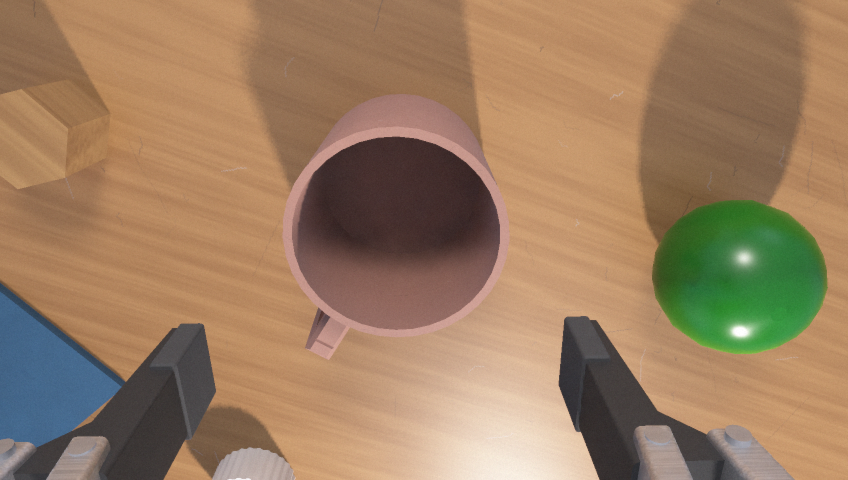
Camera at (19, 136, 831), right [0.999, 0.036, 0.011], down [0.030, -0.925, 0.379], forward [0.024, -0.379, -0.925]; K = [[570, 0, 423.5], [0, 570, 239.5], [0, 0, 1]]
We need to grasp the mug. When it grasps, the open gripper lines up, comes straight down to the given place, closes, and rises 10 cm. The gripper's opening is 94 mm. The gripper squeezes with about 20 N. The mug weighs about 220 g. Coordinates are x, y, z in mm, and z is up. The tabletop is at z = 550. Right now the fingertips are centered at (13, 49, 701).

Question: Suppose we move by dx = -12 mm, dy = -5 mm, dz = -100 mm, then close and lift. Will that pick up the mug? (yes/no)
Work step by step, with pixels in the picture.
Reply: Open fingertips: (262, 236) and (478, 232)
Their height above the table: 52 mm
Way in: a finger hits the mug at (491, 273).
Answer: no
